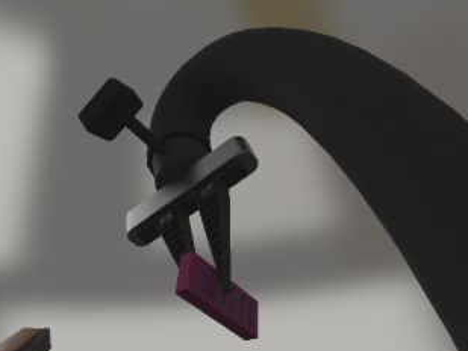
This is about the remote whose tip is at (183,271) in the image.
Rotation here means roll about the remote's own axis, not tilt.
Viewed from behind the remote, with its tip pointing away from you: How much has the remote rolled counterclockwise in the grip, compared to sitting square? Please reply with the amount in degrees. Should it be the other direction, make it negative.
+19
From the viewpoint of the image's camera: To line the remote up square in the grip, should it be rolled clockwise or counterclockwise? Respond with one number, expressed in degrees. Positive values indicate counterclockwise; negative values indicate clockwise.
+19
